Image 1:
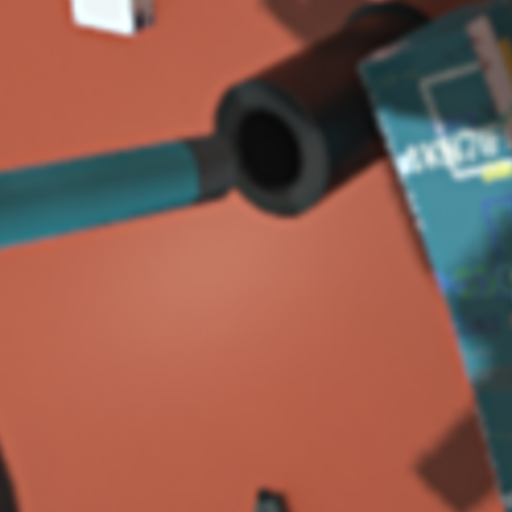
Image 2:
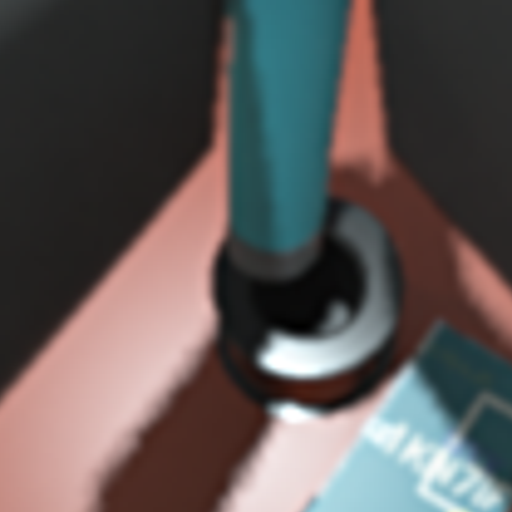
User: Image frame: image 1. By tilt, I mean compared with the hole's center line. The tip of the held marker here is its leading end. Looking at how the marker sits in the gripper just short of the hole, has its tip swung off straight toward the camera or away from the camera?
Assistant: Its tip has swung 3° toward the camera.

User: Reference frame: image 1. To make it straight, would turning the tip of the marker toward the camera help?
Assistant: No

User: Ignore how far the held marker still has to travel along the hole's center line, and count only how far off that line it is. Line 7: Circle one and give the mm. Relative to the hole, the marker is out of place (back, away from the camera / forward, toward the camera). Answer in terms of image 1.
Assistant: Back, away from the camera, 5.5 mm

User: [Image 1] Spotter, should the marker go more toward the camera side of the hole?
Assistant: Yes

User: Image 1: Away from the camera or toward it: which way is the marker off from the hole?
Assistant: away

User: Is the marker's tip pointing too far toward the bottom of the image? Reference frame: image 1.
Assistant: Yes

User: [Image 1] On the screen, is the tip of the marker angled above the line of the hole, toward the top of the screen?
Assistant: No

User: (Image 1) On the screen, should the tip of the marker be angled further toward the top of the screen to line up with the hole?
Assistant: Yes
